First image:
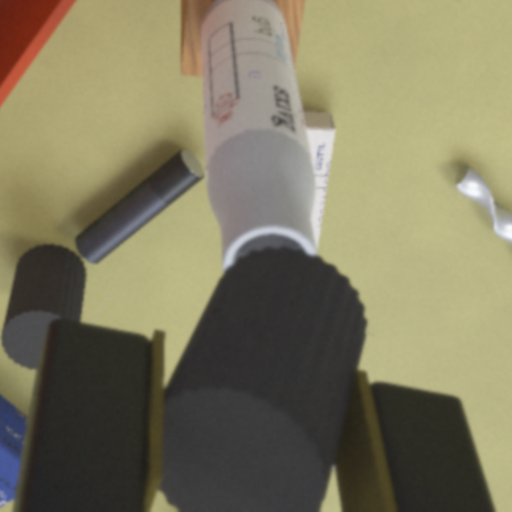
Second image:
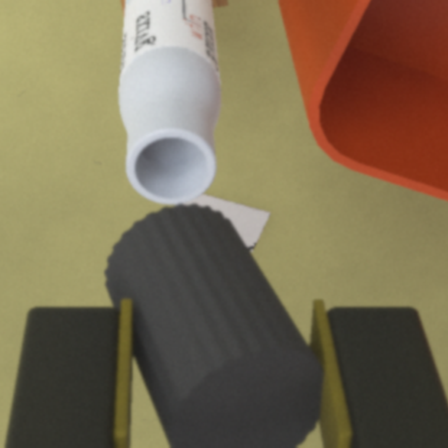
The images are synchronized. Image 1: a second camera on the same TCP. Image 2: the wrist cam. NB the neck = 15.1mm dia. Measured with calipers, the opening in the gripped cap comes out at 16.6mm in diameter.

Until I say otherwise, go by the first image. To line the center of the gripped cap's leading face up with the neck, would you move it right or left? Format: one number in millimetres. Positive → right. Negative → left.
-2

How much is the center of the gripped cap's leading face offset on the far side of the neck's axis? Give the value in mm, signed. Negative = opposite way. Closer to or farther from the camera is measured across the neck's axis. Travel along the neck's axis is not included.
-5

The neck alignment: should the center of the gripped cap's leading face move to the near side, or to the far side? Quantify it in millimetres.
far side, 5 mm

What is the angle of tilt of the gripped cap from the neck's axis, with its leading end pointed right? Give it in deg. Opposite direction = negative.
17

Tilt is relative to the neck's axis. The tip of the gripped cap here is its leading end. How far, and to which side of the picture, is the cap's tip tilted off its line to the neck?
17° to the right

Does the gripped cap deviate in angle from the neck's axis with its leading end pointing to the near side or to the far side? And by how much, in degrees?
far side, 7°

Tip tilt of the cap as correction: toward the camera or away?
As correction, the tip should be tilted 7° toward the camera.

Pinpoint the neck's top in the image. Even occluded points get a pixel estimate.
(270, 265)

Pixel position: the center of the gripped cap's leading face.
(289, 314)

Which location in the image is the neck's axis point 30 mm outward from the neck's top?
(287, 407)

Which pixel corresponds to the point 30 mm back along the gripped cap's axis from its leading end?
(234, 461)

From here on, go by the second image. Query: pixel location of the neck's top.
(171, 168)

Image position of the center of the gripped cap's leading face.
(173, 262)

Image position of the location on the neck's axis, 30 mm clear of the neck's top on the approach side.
(173, 291)

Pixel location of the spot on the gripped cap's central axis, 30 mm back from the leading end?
(248, 410)

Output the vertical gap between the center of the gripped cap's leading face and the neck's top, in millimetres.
18 mm

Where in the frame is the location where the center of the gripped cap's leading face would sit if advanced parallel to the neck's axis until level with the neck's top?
(171, 194)

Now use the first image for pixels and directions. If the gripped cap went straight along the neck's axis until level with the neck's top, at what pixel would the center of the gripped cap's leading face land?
(279, 239)
